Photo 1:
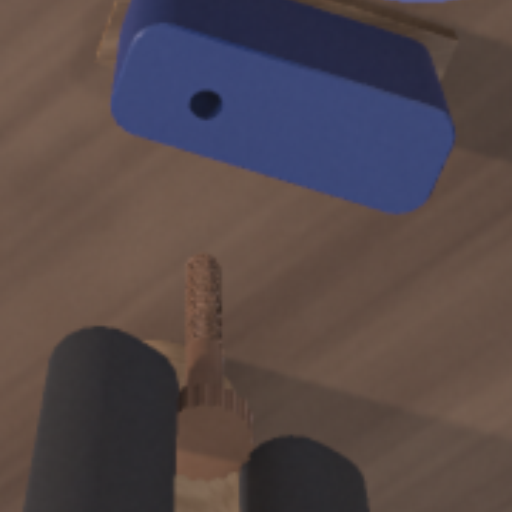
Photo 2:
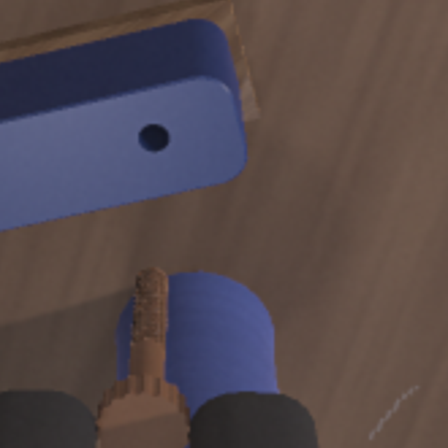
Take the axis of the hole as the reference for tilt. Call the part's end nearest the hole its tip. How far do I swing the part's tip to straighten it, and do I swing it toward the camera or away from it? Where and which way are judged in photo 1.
2°, away from the camera
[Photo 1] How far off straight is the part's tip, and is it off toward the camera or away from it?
2°, toward the camera
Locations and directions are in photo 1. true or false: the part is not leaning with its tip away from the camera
true
